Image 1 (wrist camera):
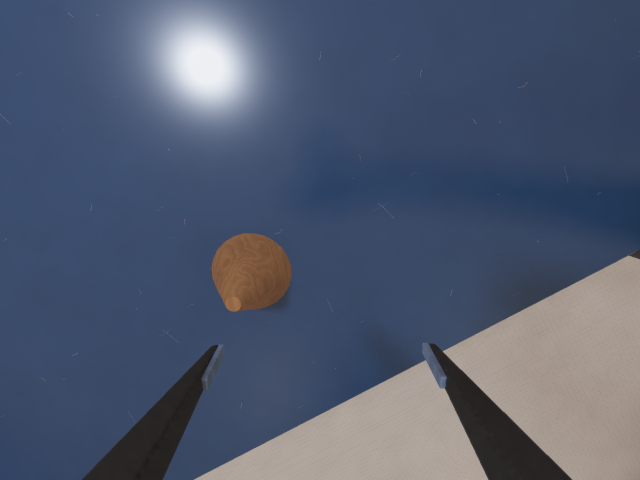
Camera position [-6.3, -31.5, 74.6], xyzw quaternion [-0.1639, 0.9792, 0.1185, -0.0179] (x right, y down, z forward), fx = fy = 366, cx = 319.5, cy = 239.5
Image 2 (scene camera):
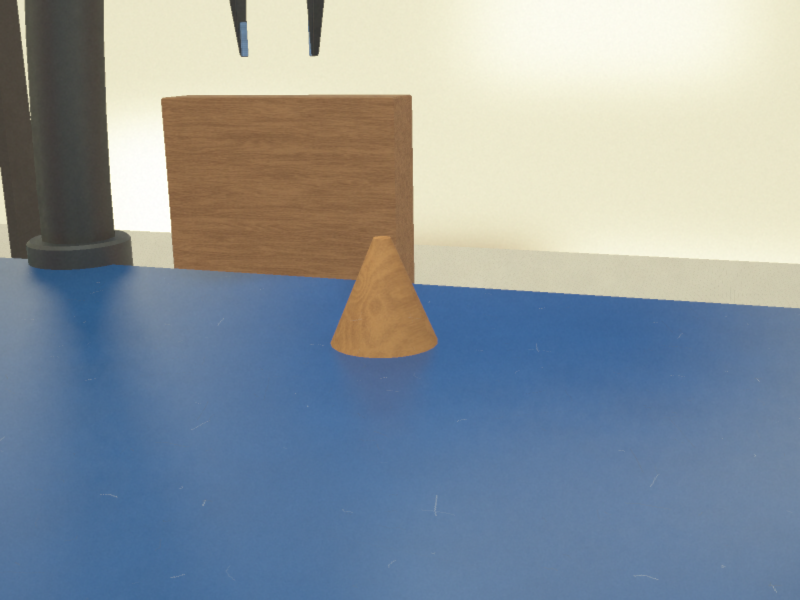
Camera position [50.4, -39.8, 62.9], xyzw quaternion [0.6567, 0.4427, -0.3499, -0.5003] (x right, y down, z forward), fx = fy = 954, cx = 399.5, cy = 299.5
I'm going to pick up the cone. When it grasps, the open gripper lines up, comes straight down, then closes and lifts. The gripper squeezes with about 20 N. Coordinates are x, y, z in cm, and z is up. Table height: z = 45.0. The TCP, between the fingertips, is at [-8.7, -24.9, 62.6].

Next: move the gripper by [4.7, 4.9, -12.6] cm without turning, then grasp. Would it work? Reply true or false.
true
